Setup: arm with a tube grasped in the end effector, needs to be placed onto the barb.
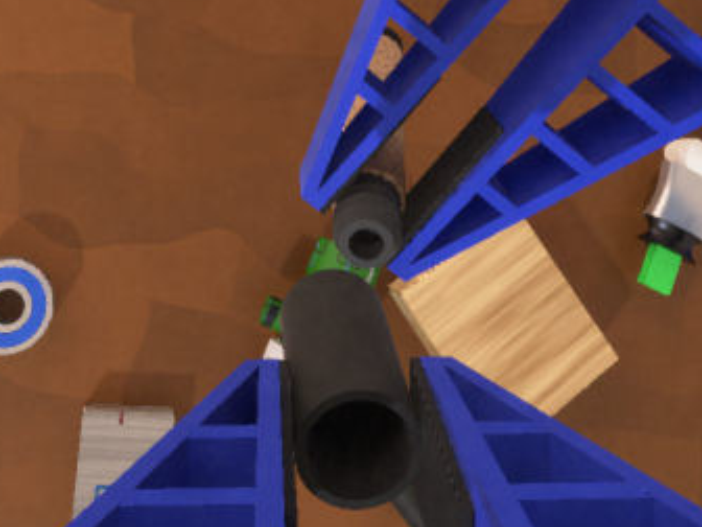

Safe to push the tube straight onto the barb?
Not yet. Tilt the tube's tail end 9 degrees left and 7 degrees to the far side, pivoting on its leading end. Move the tube 4.5 mm right and 3.6 mm to the far side. Then guide it straight on.
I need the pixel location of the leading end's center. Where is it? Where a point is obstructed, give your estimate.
[331, 316]
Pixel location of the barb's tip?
[366, 244]
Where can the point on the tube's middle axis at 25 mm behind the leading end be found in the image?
[354, 429]
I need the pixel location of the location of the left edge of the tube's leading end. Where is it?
[279, 314]
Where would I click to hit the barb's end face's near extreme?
[368, 220]
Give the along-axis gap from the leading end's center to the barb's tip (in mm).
25.0 mm
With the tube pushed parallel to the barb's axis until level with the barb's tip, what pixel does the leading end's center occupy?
[341, 222]
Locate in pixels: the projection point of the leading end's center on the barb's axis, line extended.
[361, 341]
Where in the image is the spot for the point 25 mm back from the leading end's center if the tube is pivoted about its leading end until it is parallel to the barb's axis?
[317, 450]
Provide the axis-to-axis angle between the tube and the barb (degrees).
12 degrees
